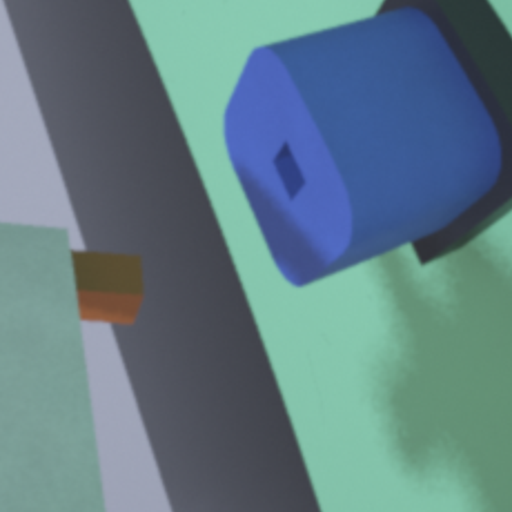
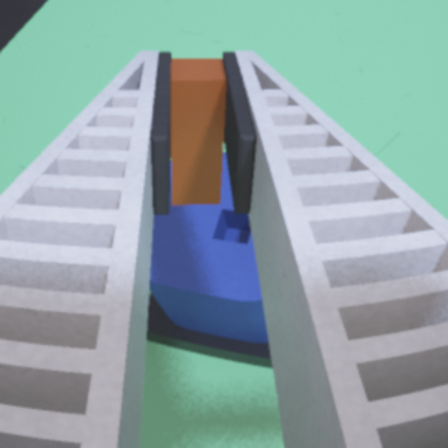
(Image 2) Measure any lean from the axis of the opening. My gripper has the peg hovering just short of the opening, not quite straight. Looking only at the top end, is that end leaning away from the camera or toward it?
Away from the camera.

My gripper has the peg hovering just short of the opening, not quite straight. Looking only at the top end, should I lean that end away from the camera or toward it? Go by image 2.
Toward the camera.

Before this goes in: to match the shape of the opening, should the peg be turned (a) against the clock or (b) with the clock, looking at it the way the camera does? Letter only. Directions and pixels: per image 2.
b

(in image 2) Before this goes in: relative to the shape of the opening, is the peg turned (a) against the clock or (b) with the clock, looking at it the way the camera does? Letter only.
a

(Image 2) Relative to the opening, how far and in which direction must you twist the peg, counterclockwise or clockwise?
Twist it 20° clockwise.

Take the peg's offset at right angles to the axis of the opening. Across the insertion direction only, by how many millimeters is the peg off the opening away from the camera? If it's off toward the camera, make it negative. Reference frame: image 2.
-12 mm

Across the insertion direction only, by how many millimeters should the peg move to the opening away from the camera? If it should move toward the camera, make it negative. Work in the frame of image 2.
+12 mm

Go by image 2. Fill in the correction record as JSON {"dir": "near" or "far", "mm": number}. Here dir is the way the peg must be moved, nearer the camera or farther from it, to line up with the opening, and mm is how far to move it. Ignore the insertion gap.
{"dir": "far", "mm": 12}

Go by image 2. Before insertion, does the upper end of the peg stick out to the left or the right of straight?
right

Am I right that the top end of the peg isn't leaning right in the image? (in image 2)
No

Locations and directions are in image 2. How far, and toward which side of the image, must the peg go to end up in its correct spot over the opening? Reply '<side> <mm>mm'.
right 6mm

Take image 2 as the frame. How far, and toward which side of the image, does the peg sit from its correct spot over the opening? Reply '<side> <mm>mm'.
left 6mm

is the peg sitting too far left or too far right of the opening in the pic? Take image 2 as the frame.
too far left
